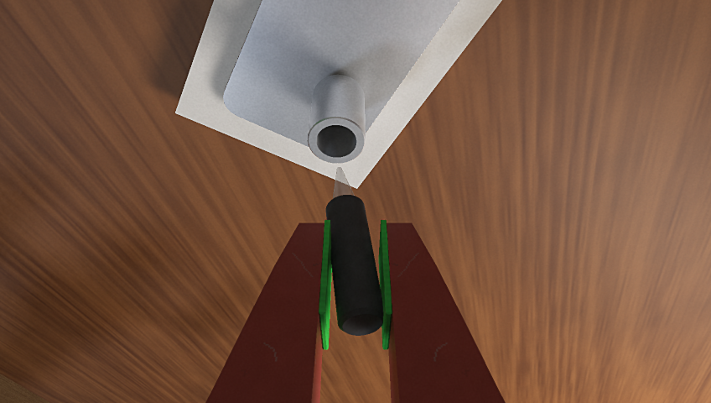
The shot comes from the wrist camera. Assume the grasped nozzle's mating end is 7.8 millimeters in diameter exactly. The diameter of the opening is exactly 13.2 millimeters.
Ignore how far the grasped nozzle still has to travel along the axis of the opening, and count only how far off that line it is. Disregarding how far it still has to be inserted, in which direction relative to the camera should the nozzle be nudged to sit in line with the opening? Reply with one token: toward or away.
toward
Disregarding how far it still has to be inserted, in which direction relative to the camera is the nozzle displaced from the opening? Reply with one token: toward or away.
away
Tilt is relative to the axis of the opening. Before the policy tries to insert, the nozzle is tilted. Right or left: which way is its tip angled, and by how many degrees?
Left, 7 degrees
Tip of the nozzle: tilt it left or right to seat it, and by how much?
Right by 7°
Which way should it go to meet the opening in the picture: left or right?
Left
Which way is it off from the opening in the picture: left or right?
Right
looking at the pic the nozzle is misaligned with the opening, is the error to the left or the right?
to the right
